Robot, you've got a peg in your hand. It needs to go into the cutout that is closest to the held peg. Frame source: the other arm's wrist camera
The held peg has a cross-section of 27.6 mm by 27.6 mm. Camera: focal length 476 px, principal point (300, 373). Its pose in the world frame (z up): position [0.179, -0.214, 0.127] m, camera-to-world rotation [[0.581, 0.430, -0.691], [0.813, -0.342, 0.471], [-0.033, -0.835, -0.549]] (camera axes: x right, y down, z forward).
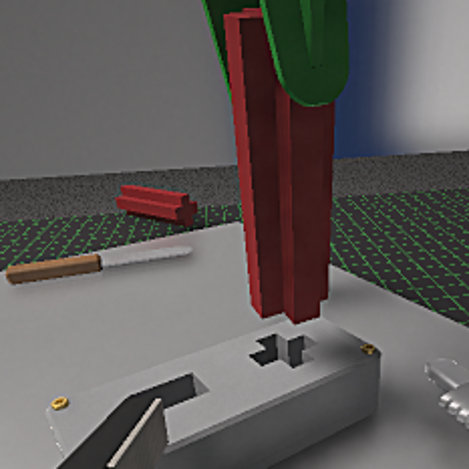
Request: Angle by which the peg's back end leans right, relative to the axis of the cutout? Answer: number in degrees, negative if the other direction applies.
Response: 0.9

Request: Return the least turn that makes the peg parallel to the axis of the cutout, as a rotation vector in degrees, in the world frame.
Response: [-4, -8, 0]

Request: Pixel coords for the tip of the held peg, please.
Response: (289, 302)

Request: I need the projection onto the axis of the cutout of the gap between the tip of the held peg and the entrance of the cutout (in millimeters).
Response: 22

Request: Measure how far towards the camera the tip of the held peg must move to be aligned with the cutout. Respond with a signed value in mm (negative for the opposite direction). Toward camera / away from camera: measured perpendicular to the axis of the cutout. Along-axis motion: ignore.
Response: -2

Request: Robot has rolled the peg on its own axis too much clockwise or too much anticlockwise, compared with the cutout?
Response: clockwise

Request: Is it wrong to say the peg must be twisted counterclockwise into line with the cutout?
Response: No

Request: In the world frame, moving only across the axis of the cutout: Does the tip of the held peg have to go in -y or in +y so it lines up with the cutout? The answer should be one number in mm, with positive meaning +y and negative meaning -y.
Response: -2

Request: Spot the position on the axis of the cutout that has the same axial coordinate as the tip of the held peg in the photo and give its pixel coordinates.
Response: (281, 300)

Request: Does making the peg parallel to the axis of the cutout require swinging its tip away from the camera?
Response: no

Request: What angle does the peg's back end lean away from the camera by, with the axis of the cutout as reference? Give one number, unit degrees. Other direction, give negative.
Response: -9.3

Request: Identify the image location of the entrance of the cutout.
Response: (284, 349)

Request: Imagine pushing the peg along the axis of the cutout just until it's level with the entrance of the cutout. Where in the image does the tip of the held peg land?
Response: (292, 352)

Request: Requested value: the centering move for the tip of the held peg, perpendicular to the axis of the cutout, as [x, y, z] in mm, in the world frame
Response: [-3.8, -1.6, 0.0]

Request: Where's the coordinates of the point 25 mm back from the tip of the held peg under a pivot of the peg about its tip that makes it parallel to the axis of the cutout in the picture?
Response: (286, 236)

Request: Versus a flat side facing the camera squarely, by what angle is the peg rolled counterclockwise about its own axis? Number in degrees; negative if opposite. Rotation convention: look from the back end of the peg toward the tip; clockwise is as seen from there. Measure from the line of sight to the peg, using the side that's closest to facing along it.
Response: 25.6

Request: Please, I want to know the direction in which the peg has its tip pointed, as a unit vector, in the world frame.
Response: [-0.14, 0.07, -0.99]

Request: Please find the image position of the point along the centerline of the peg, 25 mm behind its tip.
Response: (288, 241)

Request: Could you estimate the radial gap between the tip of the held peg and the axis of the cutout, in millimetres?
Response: 4
